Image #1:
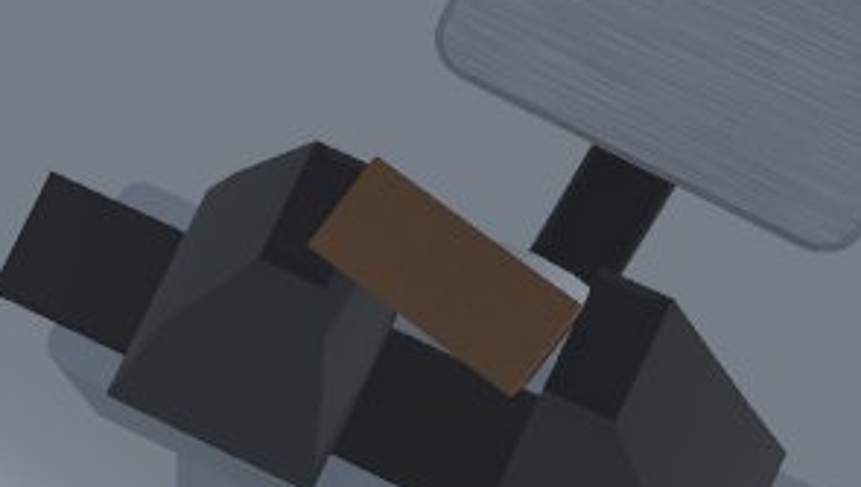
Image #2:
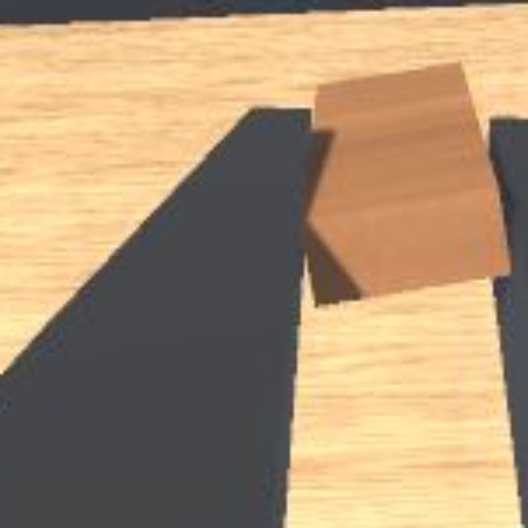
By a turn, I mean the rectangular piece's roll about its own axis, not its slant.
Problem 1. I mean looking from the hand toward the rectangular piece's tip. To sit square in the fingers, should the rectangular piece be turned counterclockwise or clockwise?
Clockwise
